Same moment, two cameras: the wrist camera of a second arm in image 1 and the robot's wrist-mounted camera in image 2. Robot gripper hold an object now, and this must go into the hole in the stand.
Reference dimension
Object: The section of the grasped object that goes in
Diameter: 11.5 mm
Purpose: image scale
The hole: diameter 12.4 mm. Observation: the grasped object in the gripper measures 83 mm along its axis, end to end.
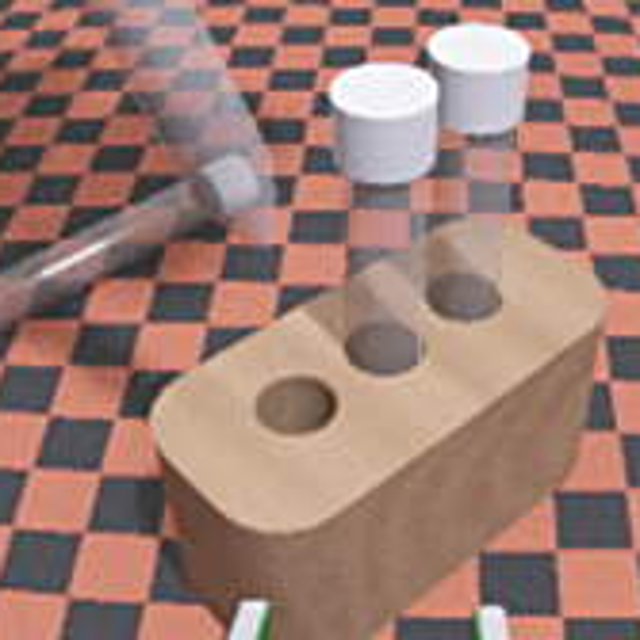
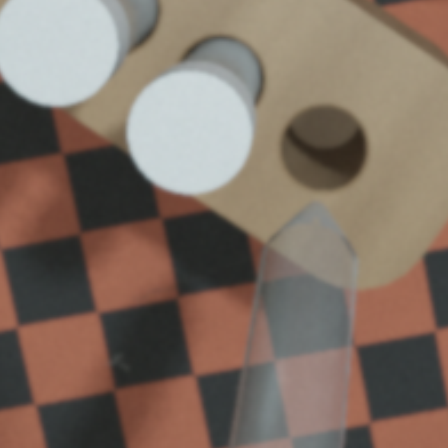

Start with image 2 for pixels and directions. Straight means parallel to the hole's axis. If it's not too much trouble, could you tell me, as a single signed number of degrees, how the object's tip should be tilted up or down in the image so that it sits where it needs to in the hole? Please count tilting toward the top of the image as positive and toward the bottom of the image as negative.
-24°

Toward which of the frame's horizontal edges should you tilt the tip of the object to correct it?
Toward the bottom edge

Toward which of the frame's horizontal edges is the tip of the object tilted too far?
Toward the top edge

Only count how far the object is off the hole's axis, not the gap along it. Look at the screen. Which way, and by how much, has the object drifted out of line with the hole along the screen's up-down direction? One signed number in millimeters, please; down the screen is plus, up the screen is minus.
+2.6 mm

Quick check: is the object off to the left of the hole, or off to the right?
It's off to the left.

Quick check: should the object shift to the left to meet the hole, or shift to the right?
It should shift to the right.

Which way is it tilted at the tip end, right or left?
right

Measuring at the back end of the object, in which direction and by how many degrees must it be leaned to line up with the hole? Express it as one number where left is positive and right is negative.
-4°
